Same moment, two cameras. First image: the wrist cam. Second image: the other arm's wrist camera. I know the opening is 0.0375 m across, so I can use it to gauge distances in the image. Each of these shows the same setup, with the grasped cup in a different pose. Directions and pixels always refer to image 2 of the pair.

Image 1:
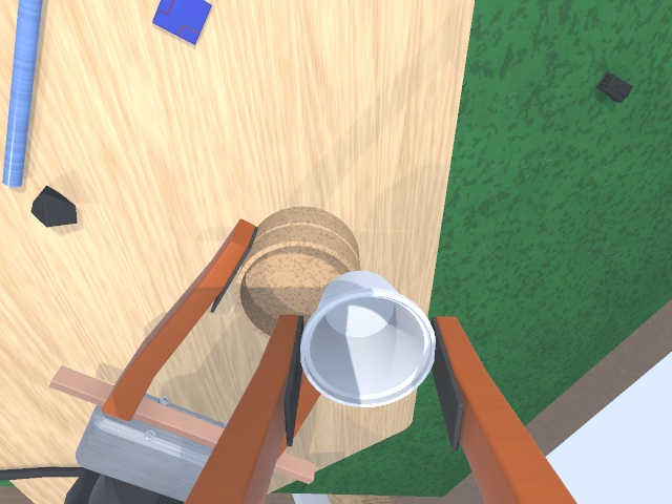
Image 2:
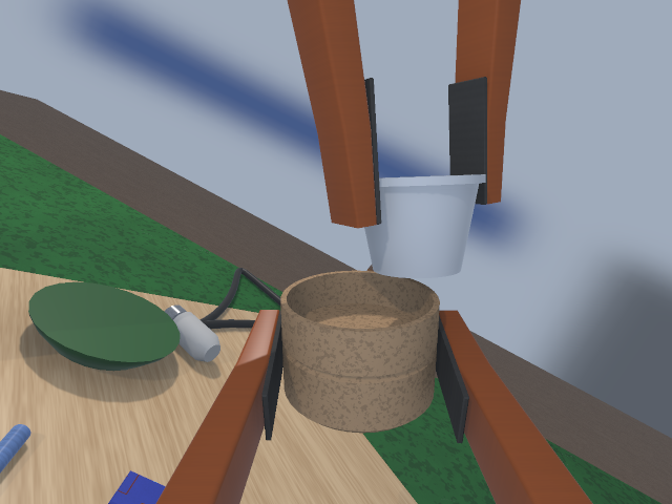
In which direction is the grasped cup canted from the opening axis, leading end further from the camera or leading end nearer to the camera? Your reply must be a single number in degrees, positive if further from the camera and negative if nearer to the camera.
-7

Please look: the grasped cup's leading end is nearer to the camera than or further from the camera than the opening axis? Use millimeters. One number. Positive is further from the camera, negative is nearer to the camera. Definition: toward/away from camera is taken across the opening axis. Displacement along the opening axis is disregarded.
11.2

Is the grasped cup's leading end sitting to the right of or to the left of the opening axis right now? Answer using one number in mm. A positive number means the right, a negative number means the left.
14.8

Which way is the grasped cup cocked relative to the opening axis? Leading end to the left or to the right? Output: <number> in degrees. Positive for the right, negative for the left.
2
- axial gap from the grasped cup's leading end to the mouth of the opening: 4.2 mm

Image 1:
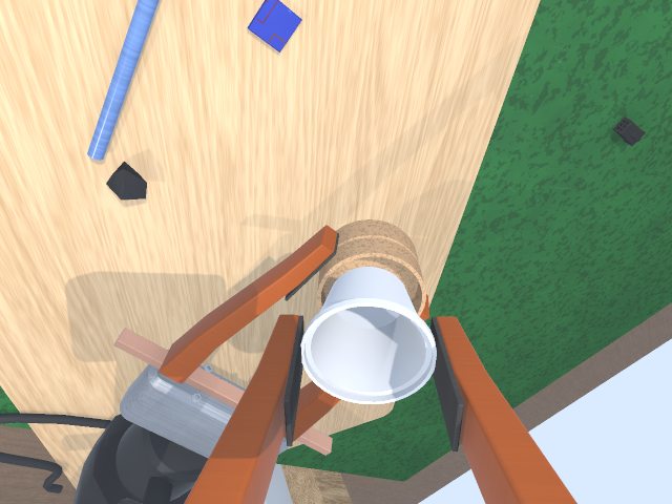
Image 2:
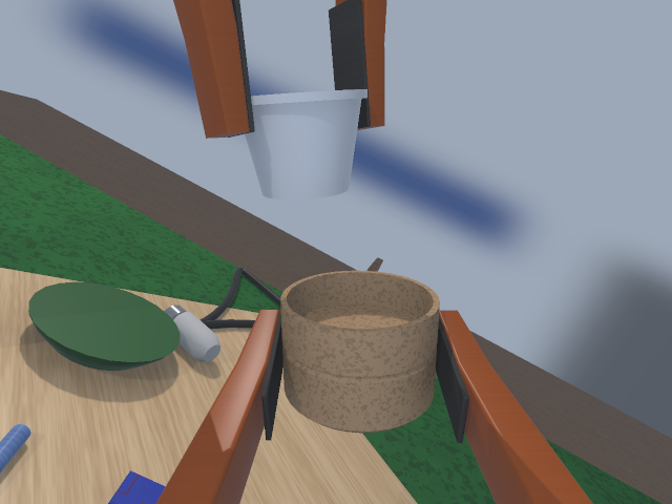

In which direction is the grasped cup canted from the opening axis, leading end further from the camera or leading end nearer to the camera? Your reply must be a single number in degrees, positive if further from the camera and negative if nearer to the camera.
1

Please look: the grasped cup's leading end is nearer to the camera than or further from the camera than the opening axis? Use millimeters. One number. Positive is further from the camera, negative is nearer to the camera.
13.6

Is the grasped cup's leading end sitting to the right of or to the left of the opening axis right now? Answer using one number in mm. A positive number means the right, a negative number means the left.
-14.0

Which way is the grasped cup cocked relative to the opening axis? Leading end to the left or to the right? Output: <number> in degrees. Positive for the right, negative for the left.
3
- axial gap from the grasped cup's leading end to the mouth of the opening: 25.3 mm
